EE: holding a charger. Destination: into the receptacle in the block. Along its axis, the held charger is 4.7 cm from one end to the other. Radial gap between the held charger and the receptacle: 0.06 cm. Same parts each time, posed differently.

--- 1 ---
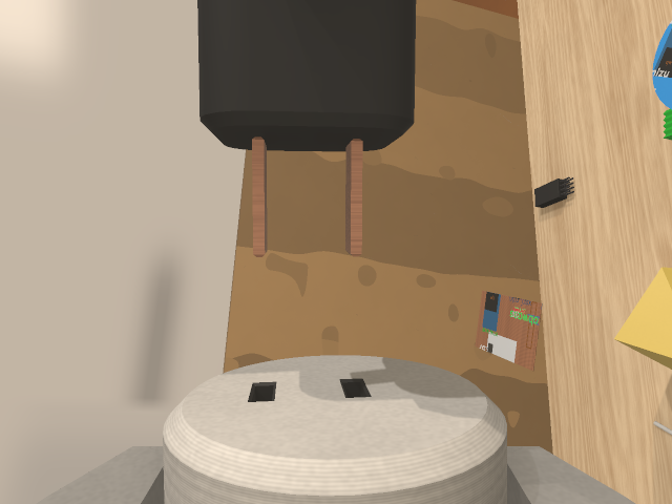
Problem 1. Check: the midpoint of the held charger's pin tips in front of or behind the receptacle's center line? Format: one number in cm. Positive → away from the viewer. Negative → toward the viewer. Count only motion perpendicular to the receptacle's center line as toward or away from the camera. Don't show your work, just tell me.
0.0

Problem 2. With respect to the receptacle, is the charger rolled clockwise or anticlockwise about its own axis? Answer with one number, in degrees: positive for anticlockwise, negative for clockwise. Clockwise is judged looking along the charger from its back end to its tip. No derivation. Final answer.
0.0

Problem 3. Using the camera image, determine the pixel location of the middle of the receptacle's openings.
[309, 389]

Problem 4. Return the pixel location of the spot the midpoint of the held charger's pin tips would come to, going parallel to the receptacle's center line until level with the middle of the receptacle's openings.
[309, 389]

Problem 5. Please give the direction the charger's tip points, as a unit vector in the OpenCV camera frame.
[0.00, 1.00, 0.08]

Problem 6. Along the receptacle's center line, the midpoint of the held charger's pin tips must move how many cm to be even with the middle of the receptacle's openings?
1.9 cm

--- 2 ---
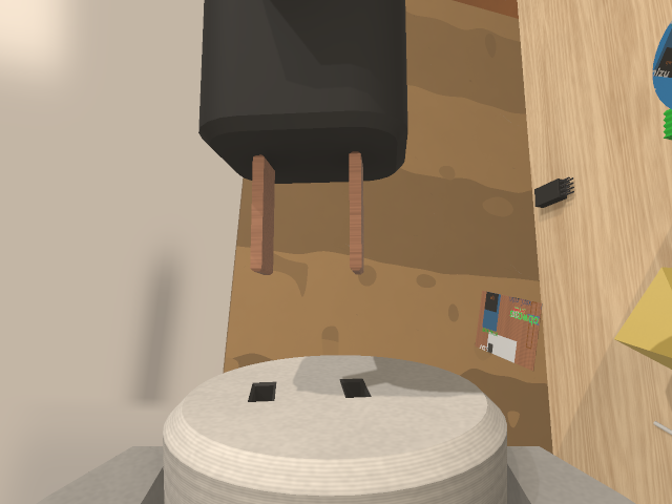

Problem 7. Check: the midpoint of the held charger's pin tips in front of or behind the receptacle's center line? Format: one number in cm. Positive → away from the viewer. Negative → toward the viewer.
-0.3

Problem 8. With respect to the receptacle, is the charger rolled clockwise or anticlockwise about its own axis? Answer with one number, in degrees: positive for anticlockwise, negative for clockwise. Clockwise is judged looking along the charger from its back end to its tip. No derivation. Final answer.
-11.1

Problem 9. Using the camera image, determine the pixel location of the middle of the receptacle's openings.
[309, 389]

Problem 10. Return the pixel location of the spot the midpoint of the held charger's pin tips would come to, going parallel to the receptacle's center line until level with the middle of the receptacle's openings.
[310, 395]

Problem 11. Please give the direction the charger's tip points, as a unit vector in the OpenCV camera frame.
[0.00, 0.99, -0.14]

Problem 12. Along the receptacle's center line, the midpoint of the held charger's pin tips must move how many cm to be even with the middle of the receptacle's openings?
1.6 cm

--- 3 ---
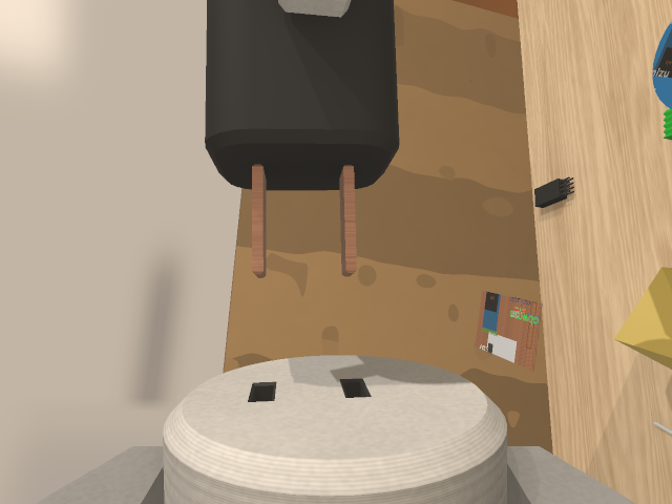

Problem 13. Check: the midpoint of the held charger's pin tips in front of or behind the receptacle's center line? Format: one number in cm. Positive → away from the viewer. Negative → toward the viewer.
+0.2

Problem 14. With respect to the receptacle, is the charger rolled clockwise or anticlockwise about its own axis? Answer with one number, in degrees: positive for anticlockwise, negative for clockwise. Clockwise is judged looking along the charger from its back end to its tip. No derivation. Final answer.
-0.4

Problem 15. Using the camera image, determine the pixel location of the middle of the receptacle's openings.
[309, 389]

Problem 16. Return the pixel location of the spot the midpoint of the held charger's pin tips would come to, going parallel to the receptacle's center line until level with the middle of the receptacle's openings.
[306, 384]

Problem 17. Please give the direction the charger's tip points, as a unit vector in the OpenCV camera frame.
[0.02, 0.99, -0.13]

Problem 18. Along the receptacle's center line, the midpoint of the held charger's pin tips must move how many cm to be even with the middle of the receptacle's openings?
1.6 cm

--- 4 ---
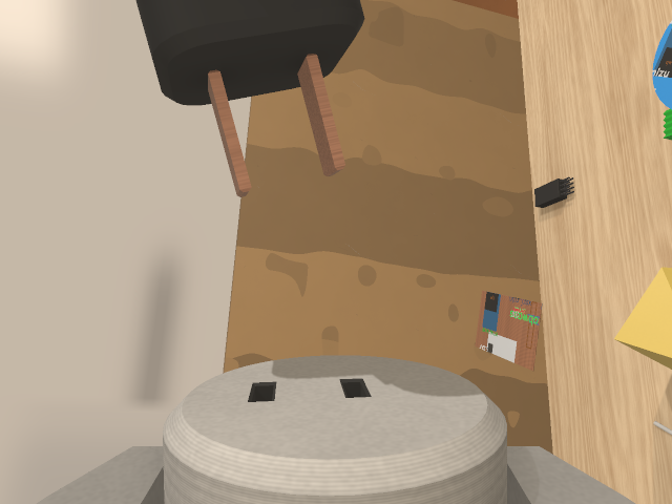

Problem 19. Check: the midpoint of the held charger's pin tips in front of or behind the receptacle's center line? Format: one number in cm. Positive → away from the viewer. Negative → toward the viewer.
-0.1

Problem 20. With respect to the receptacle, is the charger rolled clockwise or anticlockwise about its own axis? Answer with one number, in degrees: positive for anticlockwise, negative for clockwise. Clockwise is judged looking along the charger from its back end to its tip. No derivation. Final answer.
+9.9

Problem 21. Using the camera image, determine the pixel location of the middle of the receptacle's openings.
[309, 389]

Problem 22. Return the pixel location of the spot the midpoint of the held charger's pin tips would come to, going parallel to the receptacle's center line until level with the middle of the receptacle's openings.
[294, 391]

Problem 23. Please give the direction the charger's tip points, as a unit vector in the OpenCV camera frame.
[0.25, 0.97, 0.06]

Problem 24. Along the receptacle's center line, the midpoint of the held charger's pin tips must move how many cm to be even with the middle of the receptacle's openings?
2.8 cm

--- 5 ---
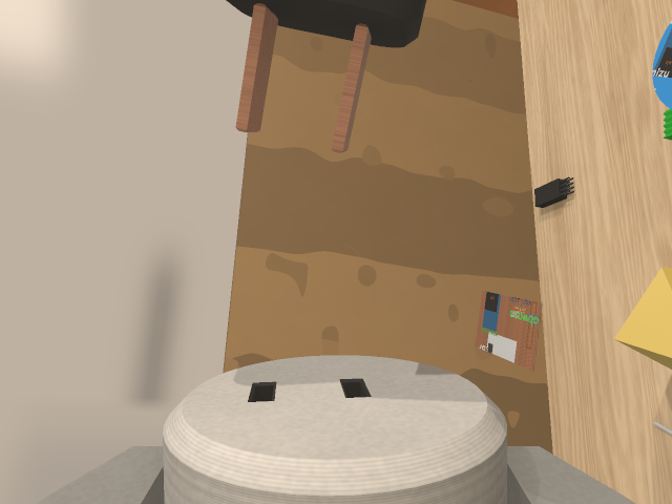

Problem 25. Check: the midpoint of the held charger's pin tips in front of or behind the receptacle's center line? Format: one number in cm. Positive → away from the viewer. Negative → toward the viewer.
-0.1

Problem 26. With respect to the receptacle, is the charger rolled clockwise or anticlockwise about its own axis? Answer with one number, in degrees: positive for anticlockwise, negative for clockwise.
-11.4

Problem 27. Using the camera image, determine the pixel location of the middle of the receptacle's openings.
[309, 389]

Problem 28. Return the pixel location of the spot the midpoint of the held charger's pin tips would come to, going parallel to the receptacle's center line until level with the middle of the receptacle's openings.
[297, 391]

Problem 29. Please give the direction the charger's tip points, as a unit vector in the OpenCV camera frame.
[-0.20, 0.95, 0.25]

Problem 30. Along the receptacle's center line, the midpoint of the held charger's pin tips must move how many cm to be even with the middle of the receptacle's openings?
3.4 cm

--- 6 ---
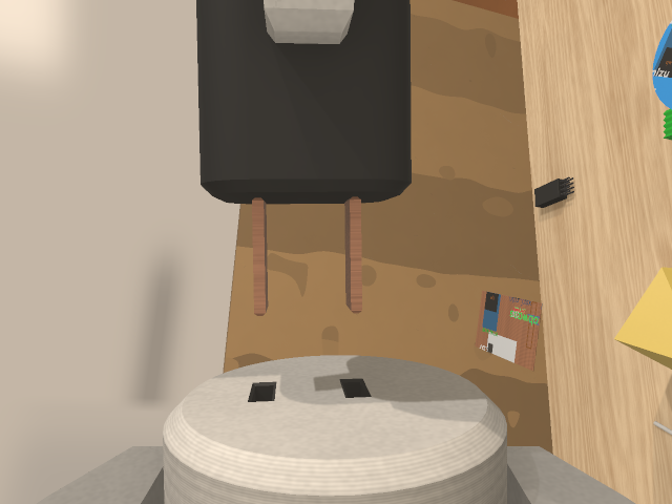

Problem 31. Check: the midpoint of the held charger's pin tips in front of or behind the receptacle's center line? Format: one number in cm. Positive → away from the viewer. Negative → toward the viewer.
0.0

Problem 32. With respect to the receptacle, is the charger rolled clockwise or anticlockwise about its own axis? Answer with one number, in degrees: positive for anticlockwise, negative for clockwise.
0.0

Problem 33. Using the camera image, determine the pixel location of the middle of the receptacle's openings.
[309, 389]

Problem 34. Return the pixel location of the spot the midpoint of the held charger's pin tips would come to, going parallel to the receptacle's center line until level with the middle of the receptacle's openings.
[309, 389]

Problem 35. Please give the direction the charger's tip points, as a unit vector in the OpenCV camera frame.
[0.01, 1.00, 0.04]

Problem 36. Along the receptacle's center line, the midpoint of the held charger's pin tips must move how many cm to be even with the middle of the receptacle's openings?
1.1 cm
